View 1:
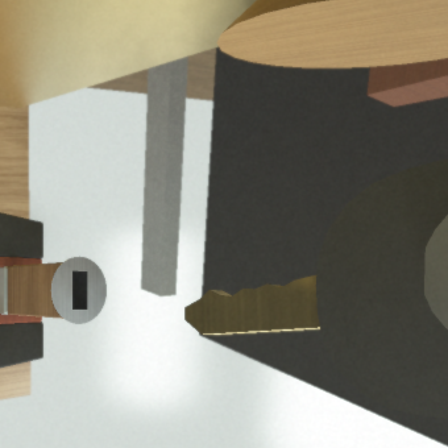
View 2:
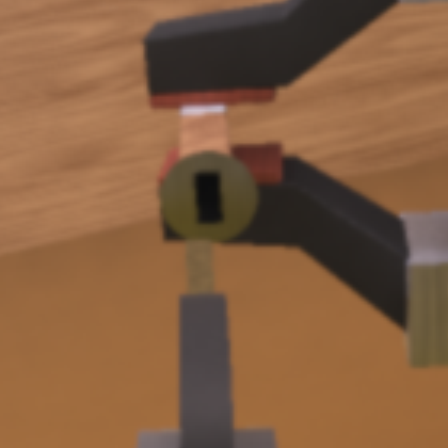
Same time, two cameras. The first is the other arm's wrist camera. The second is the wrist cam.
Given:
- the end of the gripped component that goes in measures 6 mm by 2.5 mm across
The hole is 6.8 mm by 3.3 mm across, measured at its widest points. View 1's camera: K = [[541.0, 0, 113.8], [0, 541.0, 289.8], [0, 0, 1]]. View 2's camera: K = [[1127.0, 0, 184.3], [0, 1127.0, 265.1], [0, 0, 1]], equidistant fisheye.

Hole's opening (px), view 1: (79, 290)
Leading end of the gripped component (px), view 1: (190, 314)
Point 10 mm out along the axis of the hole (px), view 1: (114, 290)
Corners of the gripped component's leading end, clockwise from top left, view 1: (184, 307), (196, 308), (197, 320), (184, 320)
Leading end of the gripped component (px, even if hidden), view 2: (198, 252)
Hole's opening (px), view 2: (208, 197)
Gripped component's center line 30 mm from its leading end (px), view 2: (205, 435)
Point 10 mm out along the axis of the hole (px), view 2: (209, 226)
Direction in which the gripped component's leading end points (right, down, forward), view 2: [-0.01, -0.48, 0.88]
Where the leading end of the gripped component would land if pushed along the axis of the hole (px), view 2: (197, 172)
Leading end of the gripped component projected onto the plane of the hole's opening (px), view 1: (84, 309)

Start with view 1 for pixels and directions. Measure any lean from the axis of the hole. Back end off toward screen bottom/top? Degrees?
Toward screen top, 6°

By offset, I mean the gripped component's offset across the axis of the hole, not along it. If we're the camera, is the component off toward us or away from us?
away from us

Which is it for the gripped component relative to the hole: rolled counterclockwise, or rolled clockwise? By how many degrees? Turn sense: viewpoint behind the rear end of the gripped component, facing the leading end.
Clockwise, 4°

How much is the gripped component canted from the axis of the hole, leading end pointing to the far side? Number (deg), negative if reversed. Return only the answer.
0

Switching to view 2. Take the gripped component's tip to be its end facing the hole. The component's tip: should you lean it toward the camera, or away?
away

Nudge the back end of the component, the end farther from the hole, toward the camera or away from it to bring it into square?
Toward the camera
